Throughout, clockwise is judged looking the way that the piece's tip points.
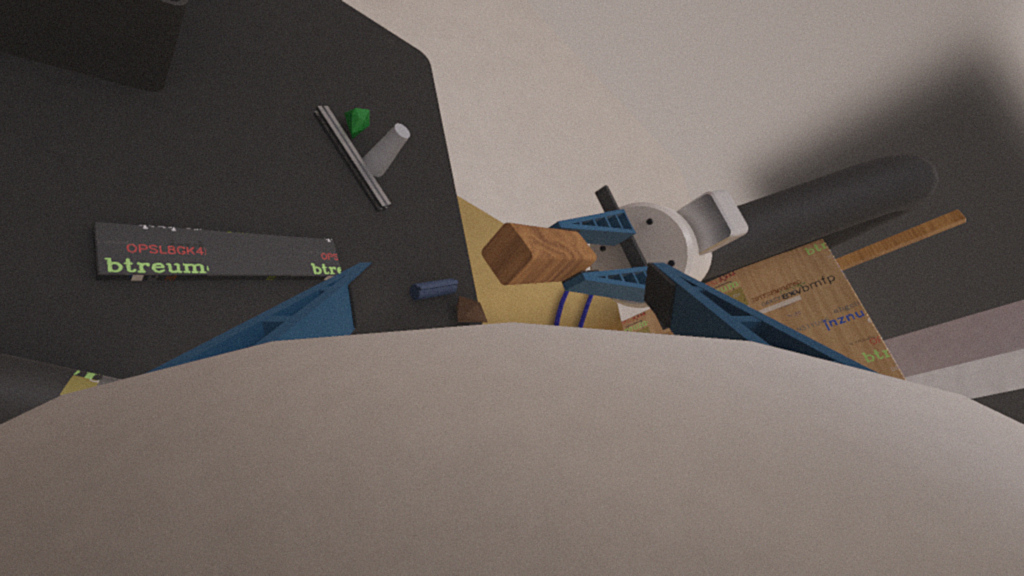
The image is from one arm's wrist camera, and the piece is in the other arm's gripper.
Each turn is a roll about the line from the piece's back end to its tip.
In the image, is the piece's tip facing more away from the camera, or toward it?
toward

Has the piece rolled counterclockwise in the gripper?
no

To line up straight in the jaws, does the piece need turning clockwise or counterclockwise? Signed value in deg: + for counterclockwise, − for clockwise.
14
